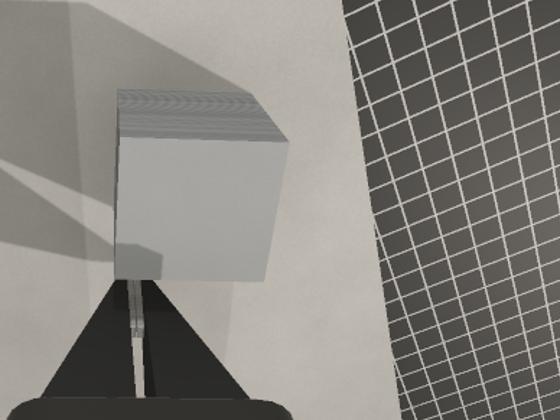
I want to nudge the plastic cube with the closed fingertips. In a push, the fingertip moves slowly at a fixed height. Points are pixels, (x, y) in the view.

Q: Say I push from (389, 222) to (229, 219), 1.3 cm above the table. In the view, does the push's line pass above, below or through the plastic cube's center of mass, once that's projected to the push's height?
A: Below it

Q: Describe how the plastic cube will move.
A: It slides, and turns clockwise by about 20° (seen from above).
